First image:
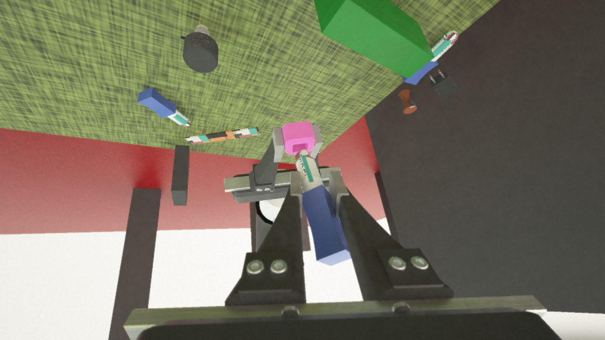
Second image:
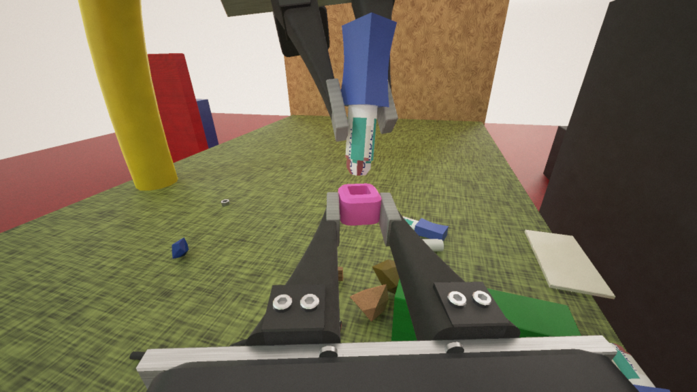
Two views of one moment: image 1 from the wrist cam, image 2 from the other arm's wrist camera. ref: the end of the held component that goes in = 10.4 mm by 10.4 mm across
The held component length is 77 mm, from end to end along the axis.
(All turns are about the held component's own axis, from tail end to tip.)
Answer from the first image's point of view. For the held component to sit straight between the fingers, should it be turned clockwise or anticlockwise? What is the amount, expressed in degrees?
27° clockwise
